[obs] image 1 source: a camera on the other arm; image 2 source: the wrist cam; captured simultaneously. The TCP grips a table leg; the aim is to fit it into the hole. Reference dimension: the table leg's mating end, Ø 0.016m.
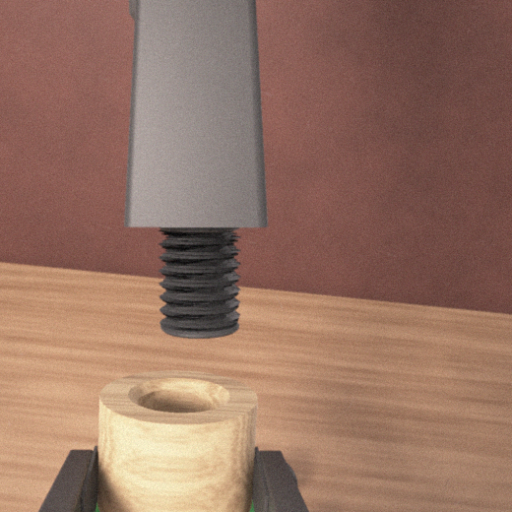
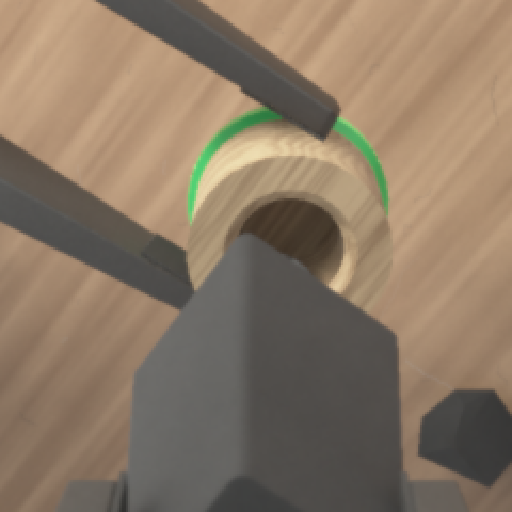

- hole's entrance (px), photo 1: [179, 393]
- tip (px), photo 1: [200, 328]
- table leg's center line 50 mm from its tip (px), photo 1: [199, 62]
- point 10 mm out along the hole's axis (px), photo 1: [181, 345]
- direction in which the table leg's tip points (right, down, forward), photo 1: [0.00, 0.99, 0.14]
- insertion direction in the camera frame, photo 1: [-0.04, 0.99, 0.11]
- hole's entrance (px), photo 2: [290, 254]
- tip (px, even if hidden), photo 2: [266, 302]
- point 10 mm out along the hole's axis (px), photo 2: [291, 278]
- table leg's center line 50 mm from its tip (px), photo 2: [264, 474]
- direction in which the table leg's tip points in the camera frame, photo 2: [-0.06, -0.21, 0.98]
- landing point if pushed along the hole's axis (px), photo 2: [267, 266]
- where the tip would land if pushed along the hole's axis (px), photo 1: [197, 397]

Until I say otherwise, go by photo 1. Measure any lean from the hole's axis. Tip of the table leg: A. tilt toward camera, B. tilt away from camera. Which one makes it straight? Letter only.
A

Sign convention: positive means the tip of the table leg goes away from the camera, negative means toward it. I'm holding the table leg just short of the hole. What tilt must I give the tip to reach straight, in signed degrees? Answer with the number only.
-2

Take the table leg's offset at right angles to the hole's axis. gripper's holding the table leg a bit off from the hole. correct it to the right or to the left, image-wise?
to the left

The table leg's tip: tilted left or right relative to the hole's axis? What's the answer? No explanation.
right

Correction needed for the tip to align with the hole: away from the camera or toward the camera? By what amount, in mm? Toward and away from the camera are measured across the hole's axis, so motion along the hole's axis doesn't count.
away, 1.9 mm

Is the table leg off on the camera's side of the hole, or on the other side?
the camera's side

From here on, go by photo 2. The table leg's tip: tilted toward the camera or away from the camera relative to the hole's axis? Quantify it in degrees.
away, 3°

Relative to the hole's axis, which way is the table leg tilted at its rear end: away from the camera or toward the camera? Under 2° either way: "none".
toward

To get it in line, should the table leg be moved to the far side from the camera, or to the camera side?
To the camera side, 2.0 mm.

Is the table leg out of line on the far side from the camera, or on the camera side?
On the far side from the camera, 2.0 mm.
